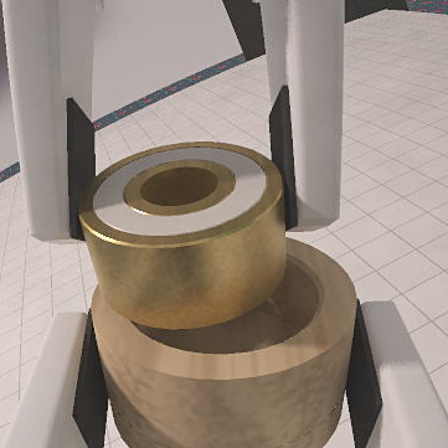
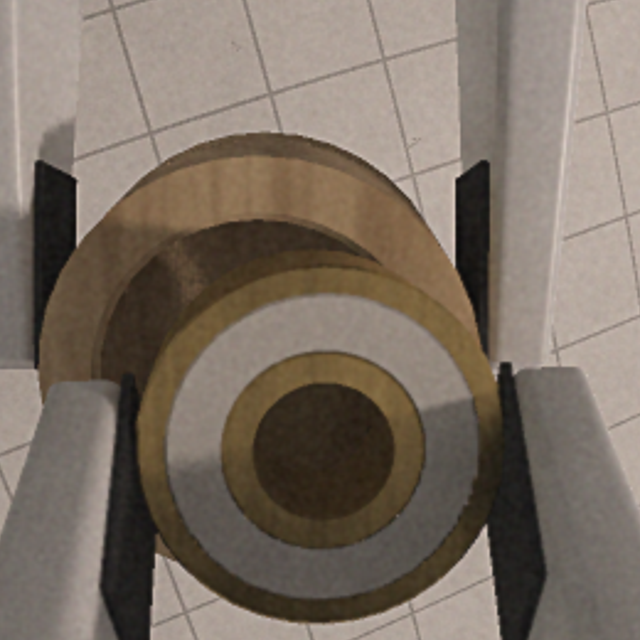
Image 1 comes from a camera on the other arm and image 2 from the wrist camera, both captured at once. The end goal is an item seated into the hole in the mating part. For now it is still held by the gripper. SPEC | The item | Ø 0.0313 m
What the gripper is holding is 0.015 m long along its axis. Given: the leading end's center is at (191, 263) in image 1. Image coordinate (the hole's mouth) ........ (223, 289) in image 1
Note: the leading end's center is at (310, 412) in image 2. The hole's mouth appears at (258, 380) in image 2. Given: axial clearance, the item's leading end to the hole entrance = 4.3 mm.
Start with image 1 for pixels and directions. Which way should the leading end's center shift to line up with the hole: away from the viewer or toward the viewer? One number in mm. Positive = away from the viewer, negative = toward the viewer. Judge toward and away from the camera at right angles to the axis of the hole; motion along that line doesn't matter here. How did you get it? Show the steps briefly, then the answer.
Image 1: leading end at (191, 263), hole at (223, 289)
Image 2: leading end at (310, 412), hole at (258, 380)
Let g be the gap along the axis, d the offset away from image 1's camera, and s the offset to the right in image 1
s ≈ -5.1 mm
In image 1 it looks 4.6 mm out along the axis: 0.84 g + 0.54 d + 0.02 s = 4.6
In image 2 it looks 2.5 mm out along the axis: 0.32 g + 0.94 d + 0.14 s = 2.5
Solving: g = 4.4 mm, d = 1.9 mm
Answer: -1.9

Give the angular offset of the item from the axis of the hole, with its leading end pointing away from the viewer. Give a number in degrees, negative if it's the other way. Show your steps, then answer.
Leading end at (191, 263)
10 mm back along its center line: (183, 212)
If it were straight, that would be at (187, 208)
The difference has a component of 3.2 px toward the viewer
At about 2.68 px/mm, that's 3.2 / 2.68 = 1.2 mm
Its back end leans asin(1.2 / 10) = 7° that way, so its leading end points away from the viewer
Answer: 7

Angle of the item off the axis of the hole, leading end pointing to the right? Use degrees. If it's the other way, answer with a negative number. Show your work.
Leading end at (191, 263)
10 mm back along its center line: (183, 212)
If it were straight, that would be at (187, 208)
The difference has a component of 4.2 px to the left
At about 6.43 px/mm, that's 4.2 / 6.43 = 0.7 mm
Its back end leans asin(0.7 / 10) = 4° that way, so its leading end points to the right
Answer: 4

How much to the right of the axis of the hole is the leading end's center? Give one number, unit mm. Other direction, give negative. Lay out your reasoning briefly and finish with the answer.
Leading end at (191, 263), hole at (223, 289)
Gap along the axis ≈ 4.3 mm
Pushed straight in, it lands at (192, 285)
Its miss has a component of 30.2 px to the left
Scale that way ≈ 5.96 px/mm
Offset = 30.2 / 5.96 = 5.1 mm
Answer: -5.1
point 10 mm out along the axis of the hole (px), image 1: (221, 236)
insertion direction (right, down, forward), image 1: [0.04, 0.82, 0.58]
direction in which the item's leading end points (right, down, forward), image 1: [0.10, 0.74, 0.67]
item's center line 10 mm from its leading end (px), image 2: (319, 438)
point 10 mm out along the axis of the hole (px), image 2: (254, 415)
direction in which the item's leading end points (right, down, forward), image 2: [-0.08, -0.23, 0.97]
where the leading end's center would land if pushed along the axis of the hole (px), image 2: (310, 397)

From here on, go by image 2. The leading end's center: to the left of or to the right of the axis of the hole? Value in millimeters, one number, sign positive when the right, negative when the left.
5.2

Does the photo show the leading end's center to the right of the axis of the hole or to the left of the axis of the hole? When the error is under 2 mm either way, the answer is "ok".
right

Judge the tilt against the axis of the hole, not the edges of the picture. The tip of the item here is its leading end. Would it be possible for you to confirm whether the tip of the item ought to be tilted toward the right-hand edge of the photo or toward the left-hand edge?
It ought to be tilted toward the right-hand edge.

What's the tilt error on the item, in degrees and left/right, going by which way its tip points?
3° left
